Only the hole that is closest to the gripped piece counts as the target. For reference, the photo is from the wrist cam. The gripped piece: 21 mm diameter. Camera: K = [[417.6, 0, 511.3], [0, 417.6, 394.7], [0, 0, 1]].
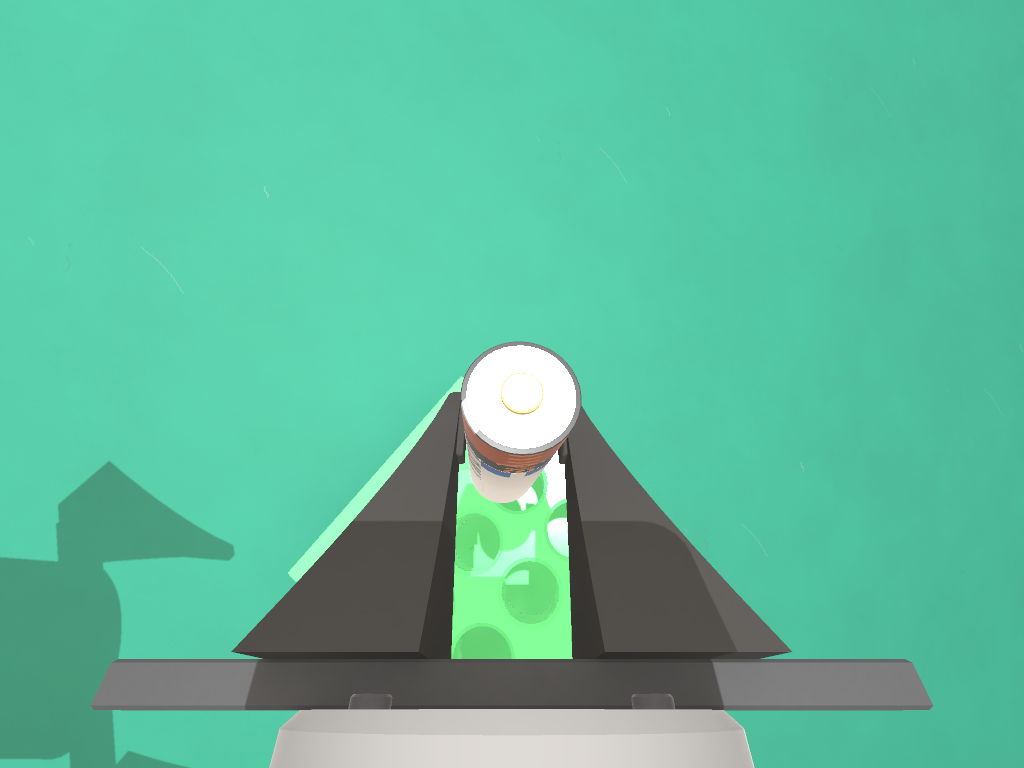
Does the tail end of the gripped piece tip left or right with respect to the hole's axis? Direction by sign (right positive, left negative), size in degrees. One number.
7

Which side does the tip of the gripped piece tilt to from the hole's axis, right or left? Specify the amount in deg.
7° left

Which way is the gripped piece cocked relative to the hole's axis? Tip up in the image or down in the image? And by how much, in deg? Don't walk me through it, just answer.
1° down
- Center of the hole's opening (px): (517, 483)
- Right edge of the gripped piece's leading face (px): (534, 470)
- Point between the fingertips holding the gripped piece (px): (511, 396)
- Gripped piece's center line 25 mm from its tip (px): (506, 453)
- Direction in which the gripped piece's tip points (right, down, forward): [-0.07, 0.35, 0.93]
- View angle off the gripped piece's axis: 11°
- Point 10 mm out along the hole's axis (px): (516, 479)

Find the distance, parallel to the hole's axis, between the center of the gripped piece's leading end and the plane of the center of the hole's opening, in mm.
Can't tell exactly when looking along the axis: roughly 26 to 44 mm. A side view would help.
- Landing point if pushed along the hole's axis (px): (508, 483)
